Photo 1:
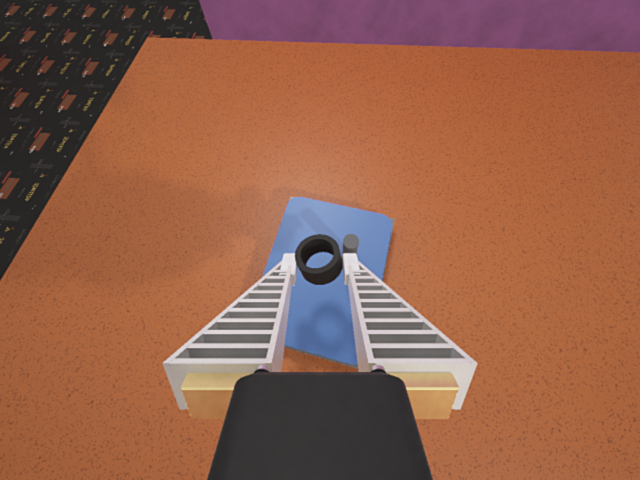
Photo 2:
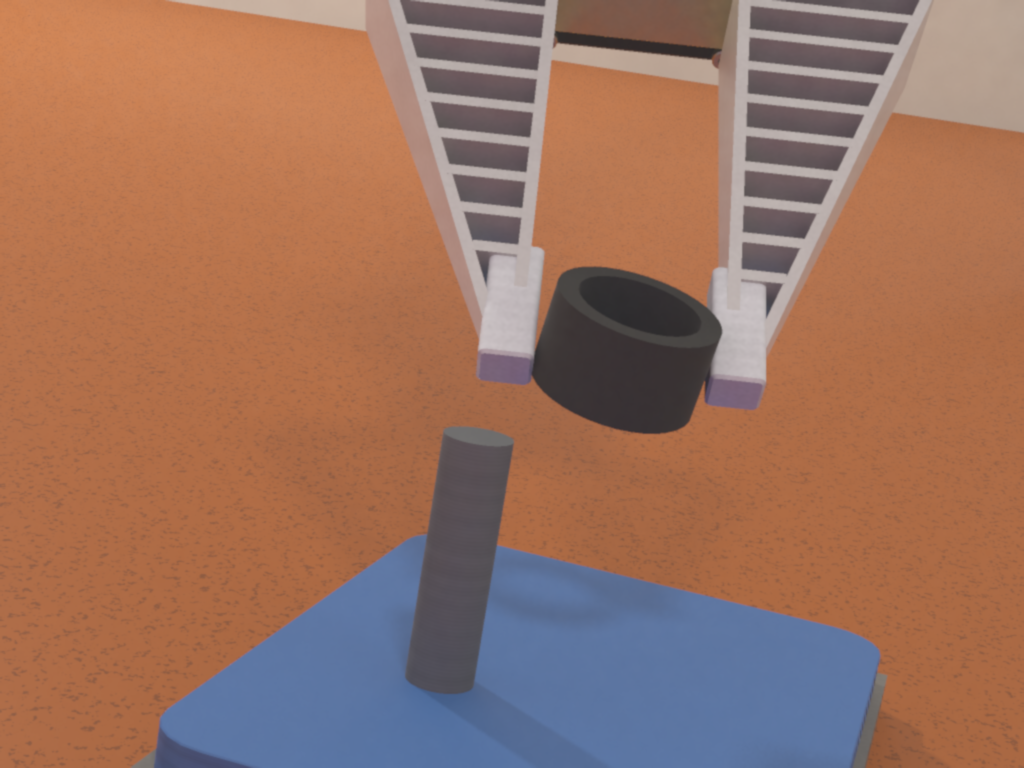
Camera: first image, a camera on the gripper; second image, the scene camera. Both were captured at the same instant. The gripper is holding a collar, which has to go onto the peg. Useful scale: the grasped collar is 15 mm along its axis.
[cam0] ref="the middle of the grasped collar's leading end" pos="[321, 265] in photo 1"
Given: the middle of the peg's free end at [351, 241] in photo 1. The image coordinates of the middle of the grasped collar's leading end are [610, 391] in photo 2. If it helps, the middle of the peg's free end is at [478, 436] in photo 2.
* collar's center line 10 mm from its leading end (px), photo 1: [318, 257]
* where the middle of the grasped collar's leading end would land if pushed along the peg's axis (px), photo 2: [603, 429]
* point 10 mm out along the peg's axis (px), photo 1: [351, 235]
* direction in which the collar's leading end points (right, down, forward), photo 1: [0.18, 0.56, 0.81]
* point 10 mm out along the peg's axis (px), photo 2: [489, 368]
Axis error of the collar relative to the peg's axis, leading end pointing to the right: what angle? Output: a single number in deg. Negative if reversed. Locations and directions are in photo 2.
-8
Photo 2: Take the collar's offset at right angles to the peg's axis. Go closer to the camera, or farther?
Closer.
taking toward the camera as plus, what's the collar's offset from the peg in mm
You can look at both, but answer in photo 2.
-18.5 mm
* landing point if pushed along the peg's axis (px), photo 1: [322, 268]
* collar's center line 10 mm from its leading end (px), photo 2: [630, 333]
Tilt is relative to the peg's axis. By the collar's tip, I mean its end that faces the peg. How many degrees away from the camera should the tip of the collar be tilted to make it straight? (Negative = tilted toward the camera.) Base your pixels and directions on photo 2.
-13°
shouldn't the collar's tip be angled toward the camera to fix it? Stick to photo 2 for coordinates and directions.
yes
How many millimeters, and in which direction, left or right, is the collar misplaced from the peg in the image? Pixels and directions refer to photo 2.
18.1 mm, right
